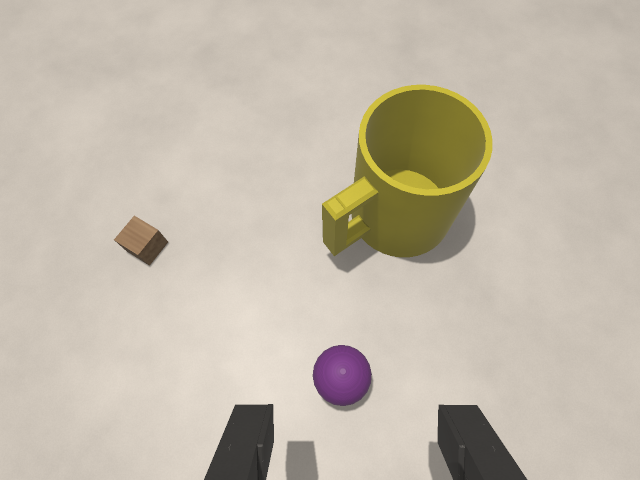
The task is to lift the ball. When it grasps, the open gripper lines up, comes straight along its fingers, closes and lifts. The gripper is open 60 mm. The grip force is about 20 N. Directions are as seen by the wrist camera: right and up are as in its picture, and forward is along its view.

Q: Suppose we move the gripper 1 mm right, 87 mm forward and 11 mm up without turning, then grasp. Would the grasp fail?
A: Yes

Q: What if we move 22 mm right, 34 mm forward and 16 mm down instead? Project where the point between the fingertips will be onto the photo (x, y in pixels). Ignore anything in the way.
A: (398, 427)

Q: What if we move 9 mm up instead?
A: (355, 398)

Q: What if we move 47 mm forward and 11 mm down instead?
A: (347, 404)

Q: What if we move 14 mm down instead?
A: (355, 460)

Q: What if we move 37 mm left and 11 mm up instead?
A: (254, 391)

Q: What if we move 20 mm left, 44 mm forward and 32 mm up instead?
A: (304, 315)
